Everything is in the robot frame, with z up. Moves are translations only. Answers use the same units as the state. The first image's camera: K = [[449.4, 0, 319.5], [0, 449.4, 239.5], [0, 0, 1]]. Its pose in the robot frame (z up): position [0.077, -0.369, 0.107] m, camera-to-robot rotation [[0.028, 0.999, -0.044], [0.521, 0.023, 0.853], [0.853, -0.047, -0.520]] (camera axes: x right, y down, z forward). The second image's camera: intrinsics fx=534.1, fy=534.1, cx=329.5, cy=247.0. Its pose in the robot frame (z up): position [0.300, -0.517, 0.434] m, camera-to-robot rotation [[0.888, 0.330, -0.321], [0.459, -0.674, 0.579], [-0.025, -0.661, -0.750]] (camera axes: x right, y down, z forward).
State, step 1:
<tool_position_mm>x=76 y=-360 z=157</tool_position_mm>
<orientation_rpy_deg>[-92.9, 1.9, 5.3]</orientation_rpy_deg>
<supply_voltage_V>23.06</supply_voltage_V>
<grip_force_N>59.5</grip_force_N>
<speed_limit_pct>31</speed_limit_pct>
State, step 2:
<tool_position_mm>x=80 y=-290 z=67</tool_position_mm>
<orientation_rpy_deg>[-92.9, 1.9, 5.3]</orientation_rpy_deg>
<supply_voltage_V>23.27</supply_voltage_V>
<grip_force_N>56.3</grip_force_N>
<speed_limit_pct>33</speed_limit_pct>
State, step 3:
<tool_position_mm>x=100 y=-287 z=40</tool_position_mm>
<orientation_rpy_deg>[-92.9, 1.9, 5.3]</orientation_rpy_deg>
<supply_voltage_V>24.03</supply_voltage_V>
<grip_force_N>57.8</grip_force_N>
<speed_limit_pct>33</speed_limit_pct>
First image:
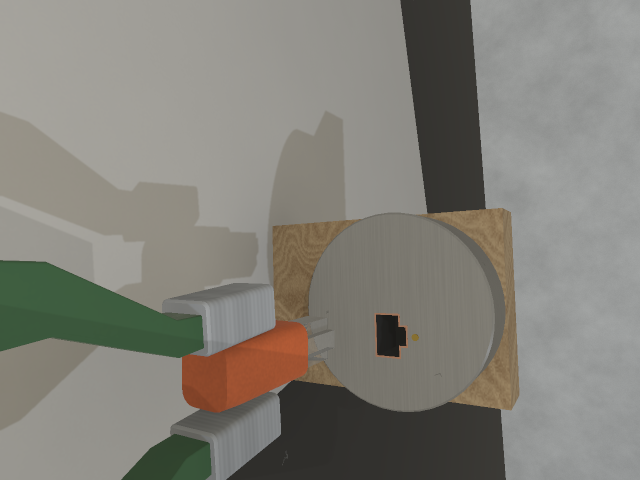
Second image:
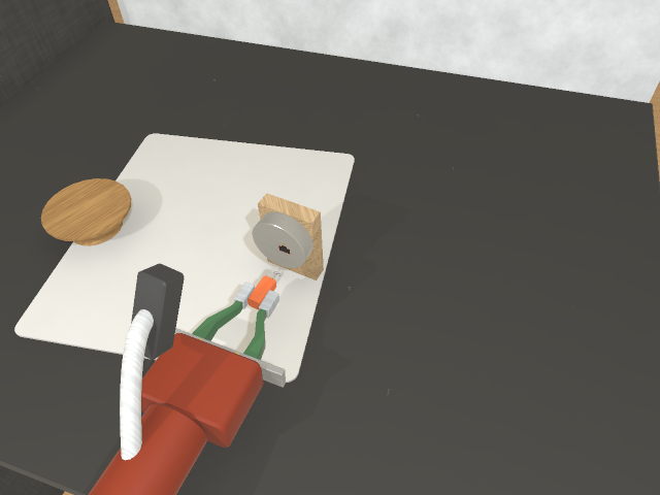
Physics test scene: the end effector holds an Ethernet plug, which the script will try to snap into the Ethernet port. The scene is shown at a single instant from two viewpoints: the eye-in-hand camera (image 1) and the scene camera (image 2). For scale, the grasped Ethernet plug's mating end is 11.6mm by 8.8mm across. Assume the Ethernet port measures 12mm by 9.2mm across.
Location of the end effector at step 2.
x=80 y=-290 z=67
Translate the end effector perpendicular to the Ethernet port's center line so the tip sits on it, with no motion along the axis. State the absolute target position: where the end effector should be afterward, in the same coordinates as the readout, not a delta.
x=101 y=-287 z=56
